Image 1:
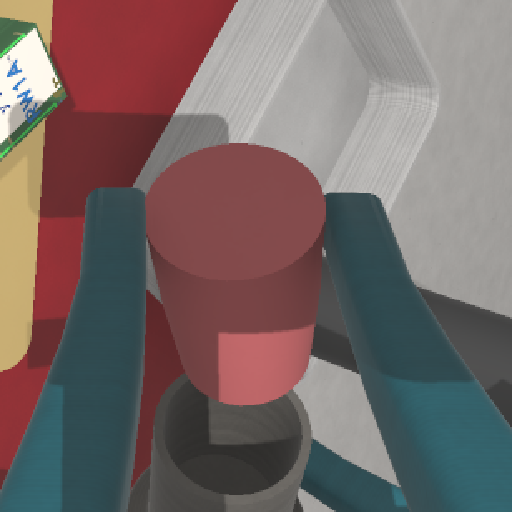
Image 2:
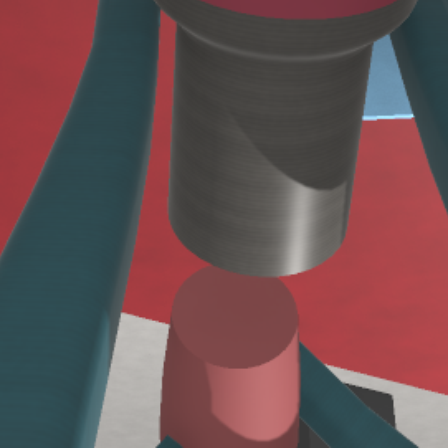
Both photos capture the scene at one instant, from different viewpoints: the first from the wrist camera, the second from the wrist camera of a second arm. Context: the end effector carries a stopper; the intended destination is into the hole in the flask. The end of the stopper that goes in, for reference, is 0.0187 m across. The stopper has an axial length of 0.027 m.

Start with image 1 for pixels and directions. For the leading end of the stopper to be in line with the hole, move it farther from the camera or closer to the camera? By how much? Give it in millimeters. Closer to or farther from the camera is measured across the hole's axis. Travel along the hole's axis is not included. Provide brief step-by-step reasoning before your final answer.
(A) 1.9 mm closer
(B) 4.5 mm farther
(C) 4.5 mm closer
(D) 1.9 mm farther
Image 1: leading end at (245, 349), hole at (232, 429)
Image 2: leading end at (234, 312), hole at (257, 212)
Let g be the gap along the axis, d the offset away from image 1's camera, and s the offset to the right in image 1
s ≈ -0.2 mm
In image 1 it looks 9.9 mm out along the axis: 0.47 g + 0.88 d = 9.9
In image 2 it looks 12.8 mm out along the axis: 0.76 g - 0.21 d + 0.61 s = 12.8
Solving: g = 17.5 mm, d = 1.9 mm
So: A
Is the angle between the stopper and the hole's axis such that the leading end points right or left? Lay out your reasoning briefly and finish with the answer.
Leading end at (245, 349)
20 mm back along its center line: (236, 247)
If it were straight, that would be at (261, 255)
The difference has a component of 26.2 px left
At about 8.98 px/mm, that's 26.2 / 8.98 = 2.9 mm
Its back end leans asin(2.9 / 20) = 8° that way, so its leading end points right
So: Right
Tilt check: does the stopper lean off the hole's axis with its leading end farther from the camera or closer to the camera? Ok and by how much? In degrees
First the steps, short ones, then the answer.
Leading end at (245, 349)
20 mm back along its center line: (236, 247)
If it were straight, that would be at (261, 255)
The difference has a component of 4.3 px farther from the camera
At about 7.16 px/mm, that's 4.3 / 7.16 = 0.6 mm
Its back end leans asin(0.6 / 20) = 2° that way, so its leading end points closer to the camera
So: Closer, 2°
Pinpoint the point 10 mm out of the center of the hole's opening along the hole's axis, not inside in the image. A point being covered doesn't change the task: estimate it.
(239, 392)
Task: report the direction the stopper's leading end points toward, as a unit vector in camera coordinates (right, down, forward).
[0.12, 0.67, 0.73]
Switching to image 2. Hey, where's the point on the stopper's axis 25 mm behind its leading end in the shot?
(229, 422)
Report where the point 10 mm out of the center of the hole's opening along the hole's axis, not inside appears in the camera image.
(251, 274)
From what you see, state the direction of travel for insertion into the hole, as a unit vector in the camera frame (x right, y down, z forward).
[0.04, -0.89, -0.46]
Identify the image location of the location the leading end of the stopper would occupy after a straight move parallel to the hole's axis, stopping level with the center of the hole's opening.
(243, 206)
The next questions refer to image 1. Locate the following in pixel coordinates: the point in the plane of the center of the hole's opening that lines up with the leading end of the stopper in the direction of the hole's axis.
(233, 417)
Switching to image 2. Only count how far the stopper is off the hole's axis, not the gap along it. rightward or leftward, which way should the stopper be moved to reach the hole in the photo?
rightward
